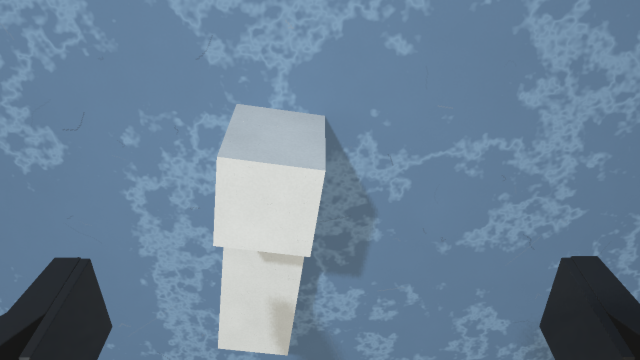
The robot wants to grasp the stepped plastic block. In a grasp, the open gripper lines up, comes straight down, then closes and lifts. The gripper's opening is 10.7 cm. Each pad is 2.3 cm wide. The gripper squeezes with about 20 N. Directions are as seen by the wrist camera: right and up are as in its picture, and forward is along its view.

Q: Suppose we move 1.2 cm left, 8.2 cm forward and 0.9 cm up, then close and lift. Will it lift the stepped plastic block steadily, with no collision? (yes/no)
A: yes

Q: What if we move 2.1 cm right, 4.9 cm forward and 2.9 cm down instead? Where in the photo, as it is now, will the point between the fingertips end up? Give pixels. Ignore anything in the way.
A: (386, 344)

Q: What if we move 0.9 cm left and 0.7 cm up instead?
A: (288, 264)

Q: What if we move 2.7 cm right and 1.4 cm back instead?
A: (450, 307)
